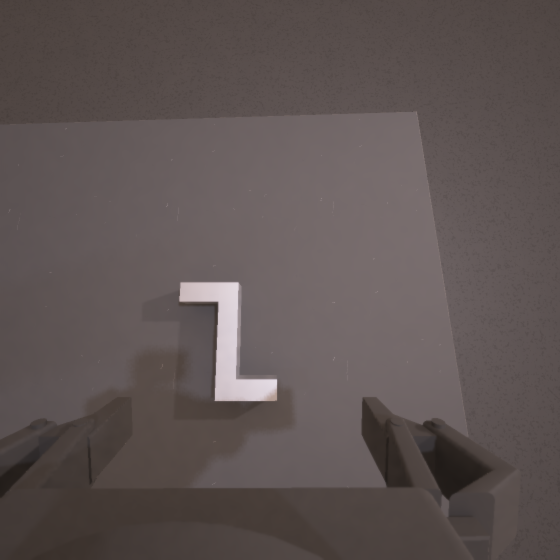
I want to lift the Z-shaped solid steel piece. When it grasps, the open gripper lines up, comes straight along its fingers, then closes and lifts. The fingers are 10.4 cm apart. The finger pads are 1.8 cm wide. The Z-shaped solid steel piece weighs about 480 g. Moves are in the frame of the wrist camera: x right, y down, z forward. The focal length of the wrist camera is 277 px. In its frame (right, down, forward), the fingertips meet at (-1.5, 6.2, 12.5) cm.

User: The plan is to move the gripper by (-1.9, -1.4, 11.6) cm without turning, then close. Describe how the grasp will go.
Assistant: It's held firmly, and lifts cleanly.
